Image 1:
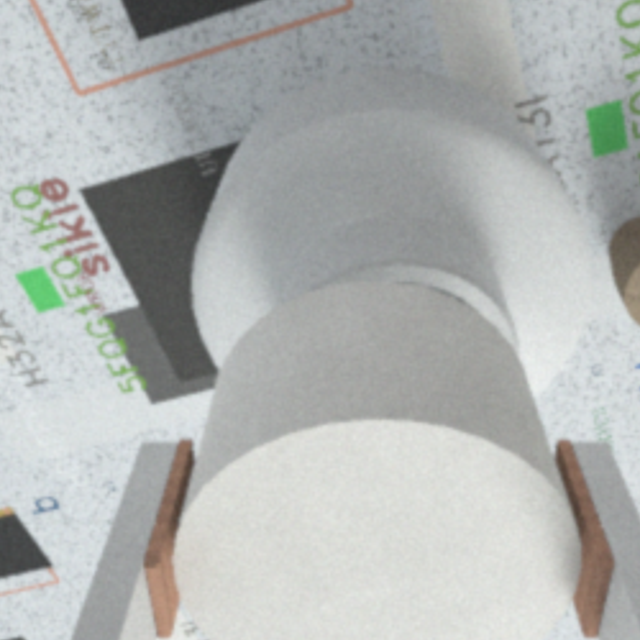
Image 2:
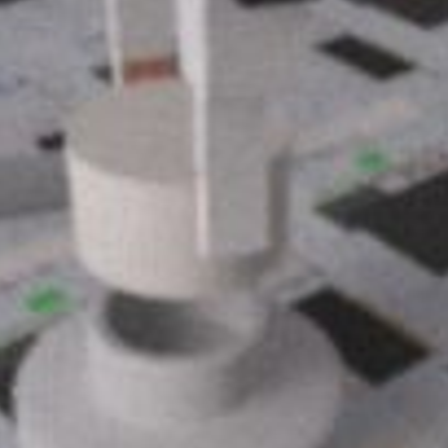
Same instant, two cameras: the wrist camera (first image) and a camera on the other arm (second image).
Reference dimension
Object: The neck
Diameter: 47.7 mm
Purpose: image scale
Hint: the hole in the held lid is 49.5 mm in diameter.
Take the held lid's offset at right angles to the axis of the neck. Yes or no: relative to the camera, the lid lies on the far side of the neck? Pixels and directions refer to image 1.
No

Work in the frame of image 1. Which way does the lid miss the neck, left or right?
left

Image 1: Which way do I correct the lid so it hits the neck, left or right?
right

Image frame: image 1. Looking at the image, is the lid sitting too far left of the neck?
Yes
